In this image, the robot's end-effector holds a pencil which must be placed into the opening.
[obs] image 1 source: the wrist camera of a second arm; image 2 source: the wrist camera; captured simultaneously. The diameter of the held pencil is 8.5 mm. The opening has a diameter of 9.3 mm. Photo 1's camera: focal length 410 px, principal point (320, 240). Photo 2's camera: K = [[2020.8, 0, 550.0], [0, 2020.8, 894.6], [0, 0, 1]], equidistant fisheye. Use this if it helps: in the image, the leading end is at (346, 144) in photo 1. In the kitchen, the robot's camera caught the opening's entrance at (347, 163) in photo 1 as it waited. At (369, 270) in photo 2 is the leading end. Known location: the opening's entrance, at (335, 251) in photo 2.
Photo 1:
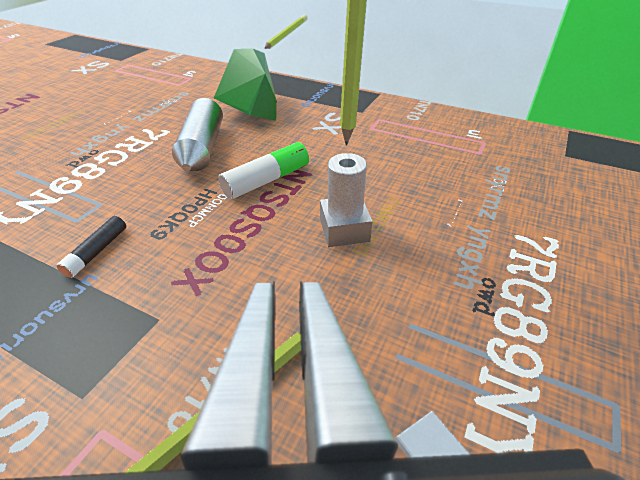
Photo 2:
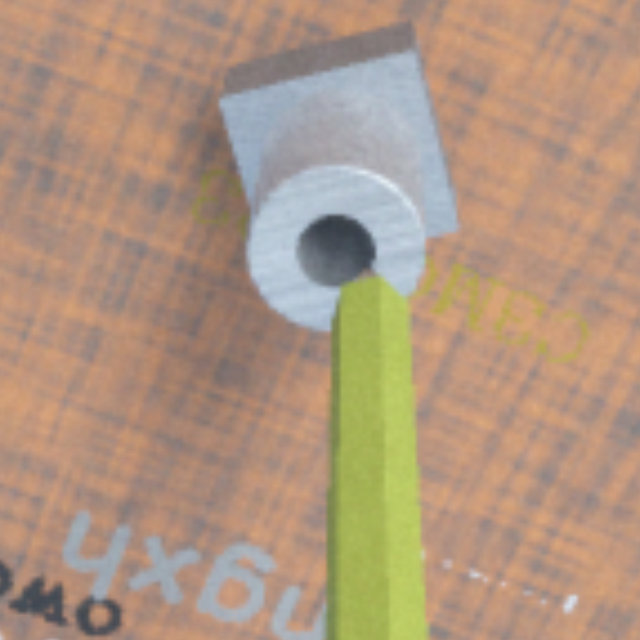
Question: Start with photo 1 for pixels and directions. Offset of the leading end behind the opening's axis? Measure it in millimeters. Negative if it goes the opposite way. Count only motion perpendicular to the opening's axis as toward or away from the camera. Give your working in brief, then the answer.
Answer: Photo 1: leading end at (346, 144), opening at (347, 163)
Photo 2: leading end at (369, 270), opening at (335, 251)
Let g be the gap along the axis, d the offset away from photo 1's camera, and s the offset to the right in photo 1
s ≈ -1.0 mm
In photo 1 it looks 9.4 mm out along the axis: 0.85 g + 0.53 d = 9.4
In photo 2 it looks 3.9 mm across the axis (right is positive): 1.0 d + 0.05 s = 3.9
Solving: g = 8.6 mm, d = 4.0 mm
Answer: 4.0
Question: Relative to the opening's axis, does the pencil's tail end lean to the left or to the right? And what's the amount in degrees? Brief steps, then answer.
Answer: Leading end at (346, 144)
50 mm back along its center line: (353, 45)
If it were straight, that would be at (350, 45)
The difference has a component of 3.3 px to the right
At about 2.23 px/mm, that's 3.3 / 2.23 = 1.5 mm
Its tail end leans asin(1.5 / 50) = 2° that way, so its leading end points to the left
Answer: 2° right
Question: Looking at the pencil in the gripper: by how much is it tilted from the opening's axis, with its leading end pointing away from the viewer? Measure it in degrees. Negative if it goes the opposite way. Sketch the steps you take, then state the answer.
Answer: If it were straight, the pencil would be seen about 61° from end-on
It's seen about 61° from end-on
Its tail end leans 61 - 61 = 0°
Answer: 0
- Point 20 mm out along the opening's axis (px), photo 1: (348, 128)
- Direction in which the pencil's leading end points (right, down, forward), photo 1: [-0.02, 0.74, 0.67]
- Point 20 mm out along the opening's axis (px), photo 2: (332, 317)
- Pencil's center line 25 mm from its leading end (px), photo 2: (370, 366)
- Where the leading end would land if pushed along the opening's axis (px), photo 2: (369, 244)
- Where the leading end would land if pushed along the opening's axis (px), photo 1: (345, 159)
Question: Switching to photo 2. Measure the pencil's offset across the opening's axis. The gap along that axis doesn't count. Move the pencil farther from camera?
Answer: Yes
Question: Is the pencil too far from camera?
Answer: No
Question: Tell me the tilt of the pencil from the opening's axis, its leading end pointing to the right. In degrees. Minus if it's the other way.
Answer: -1
